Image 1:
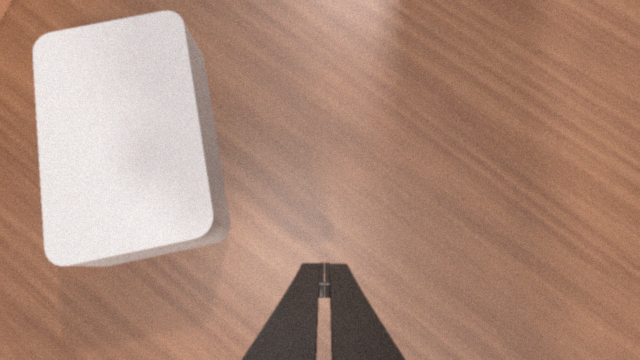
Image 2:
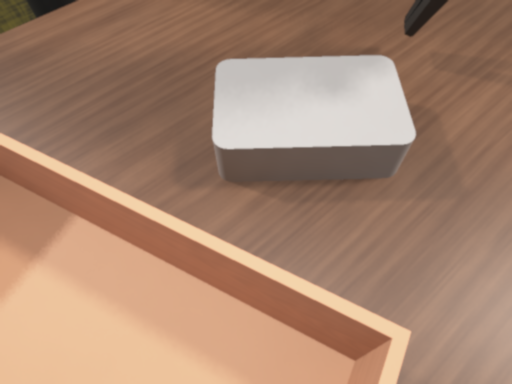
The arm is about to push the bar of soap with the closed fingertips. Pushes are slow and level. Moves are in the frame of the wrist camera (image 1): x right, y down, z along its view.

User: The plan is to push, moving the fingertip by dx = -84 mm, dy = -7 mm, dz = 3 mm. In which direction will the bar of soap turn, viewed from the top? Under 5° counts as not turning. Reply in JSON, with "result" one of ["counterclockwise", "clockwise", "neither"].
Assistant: {"result": "clockwise"}

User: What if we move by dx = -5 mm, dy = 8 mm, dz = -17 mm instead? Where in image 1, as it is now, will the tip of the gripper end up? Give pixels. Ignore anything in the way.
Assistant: (311, 305)

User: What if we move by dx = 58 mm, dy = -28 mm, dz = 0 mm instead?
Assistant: (480, 193)

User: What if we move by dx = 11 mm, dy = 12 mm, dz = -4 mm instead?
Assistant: (355, 303)

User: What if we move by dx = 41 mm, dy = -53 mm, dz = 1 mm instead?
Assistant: (435, 125)
